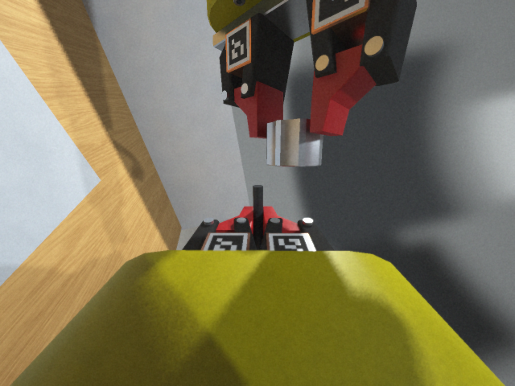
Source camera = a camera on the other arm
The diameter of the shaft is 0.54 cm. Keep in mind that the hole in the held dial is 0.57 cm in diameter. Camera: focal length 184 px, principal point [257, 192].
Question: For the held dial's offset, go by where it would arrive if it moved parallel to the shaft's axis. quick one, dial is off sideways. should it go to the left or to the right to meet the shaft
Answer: to the left
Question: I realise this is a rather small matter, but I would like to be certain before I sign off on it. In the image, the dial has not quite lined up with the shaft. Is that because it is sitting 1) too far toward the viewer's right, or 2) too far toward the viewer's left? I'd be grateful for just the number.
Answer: 1
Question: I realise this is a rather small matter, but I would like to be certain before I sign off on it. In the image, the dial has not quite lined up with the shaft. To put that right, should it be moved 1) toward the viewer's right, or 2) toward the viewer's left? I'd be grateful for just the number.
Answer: 2
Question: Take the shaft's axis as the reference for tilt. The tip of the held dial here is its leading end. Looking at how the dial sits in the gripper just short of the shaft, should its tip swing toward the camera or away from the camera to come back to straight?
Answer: Its tip should swing 5° away from the camera.
